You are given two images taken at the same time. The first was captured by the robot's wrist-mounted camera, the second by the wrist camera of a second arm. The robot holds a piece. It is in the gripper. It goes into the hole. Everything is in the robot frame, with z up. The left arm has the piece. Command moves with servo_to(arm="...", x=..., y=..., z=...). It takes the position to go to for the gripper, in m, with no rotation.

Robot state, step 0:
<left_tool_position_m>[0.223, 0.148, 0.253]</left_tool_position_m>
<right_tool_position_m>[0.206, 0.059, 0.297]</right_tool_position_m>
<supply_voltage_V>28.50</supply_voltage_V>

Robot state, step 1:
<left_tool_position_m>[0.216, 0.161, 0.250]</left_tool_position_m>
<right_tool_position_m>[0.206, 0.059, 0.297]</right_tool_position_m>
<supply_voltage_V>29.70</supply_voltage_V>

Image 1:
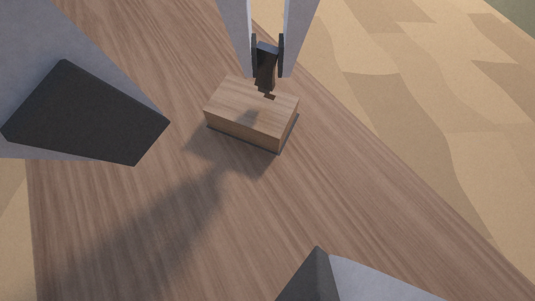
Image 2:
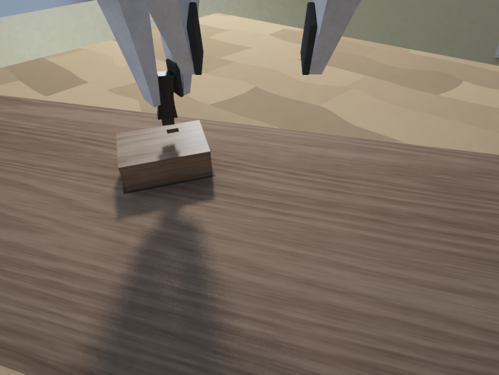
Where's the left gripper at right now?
[0.216, 0.161, 0.250]
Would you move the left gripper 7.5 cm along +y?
servo_to(arm="left", x=0.216, y=0.236, z=0.250)
